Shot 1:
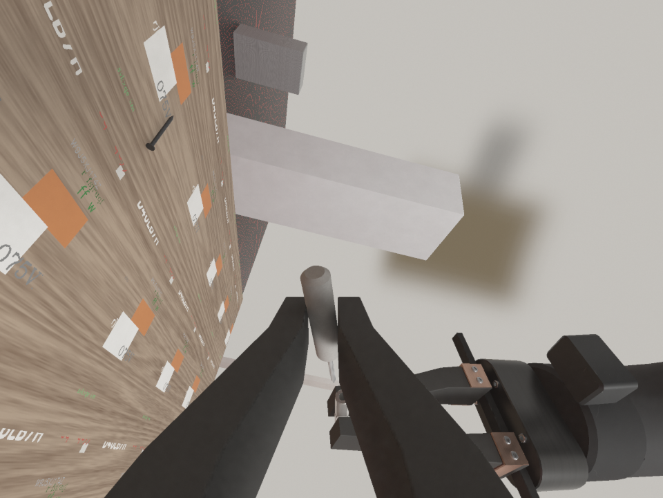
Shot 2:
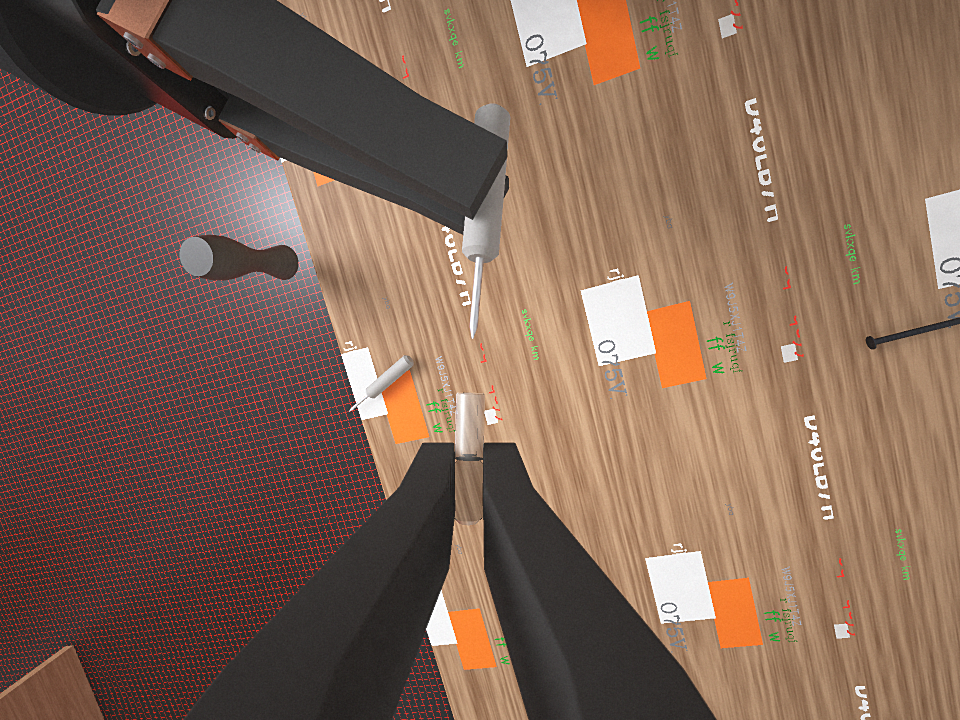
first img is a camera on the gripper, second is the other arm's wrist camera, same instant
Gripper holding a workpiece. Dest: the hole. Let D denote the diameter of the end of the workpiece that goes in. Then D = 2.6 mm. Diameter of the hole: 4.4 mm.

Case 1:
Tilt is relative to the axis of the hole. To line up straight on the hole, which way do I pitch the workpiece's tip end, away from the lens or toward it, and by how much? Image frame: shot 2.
Away from the lens, 5°

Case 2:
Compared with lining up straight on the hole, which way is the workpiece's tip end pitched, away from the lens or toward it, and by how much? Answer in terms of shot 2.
Toward the lens, 5°

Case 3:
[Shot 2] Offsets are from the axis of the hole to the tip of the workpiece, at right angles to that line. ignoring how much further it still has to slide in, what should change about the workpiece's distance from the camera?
make it closer

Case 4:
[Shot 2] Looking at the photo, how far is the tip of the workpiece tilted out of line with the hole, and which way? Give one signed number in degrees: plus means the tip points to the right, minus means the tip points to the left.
-4°
